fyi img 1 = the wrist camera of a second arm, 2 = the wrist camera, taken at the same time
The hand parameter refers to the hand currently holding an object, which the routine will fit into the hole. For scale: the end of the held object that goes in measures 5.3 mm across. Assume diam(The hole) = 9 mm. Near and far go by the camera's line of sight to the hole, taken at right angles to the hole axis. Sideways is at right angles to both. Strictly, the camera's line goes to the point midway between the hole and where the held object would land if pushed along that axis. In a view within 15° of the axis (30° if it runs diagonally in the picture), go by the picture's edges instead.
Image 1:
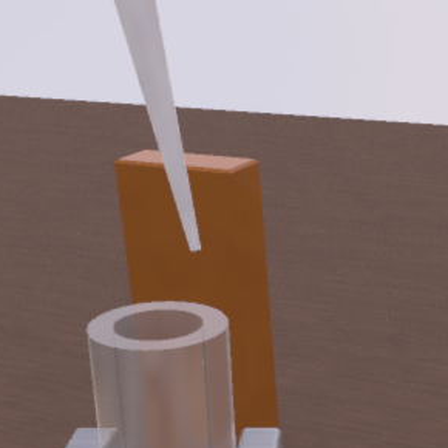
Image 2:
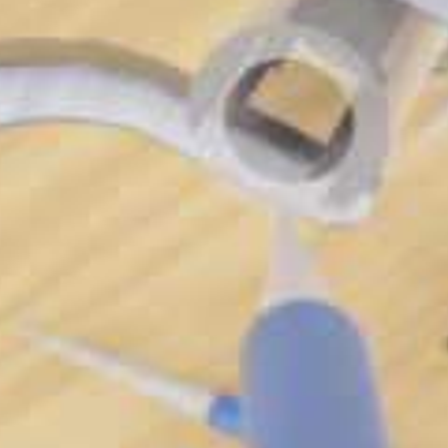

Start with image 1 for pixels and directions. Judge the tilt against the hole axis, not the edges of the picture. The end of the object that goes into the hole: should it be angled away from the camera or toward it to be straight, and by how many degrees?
Away from the camera, 10°
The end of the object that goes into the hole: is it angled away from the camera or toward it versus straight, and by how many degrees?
Toward the camera, 10°
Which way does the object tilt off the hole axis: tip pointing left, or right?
Right
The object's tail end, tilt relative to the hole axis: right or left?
Left
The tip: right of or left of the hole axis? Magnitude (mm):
4.3 mm right
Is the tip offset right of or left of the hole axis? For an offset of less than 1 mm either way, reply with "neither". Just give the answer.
Right
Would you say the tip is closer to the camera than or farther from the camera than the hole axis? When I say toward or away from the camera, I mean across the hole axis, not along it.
Farther
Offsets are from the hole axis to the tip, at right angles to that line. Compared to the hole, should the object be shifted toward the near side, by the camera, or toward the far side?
Toward the near side, 2.0 mm.
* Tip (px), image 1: (195, 249)
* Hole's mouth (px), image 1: (158, 324)
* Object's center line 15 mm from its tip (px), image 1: (158, 98)
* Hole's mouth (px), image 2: (289, 121)
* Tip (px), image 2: (283, 218)
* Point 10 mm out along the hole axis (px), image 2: (262, 164)
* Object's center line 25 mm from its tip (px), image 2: (296, 306)
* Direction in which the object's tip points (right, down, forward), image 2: [-0.23, -0.28, 0.93]
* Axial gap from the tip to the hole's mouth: 7.0 mm
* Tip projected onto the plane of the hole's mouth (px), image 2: (300, 186)
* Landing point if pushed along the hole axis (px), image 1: (200, 315)
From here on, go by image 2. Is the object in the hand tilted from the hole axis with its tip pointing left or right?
Left
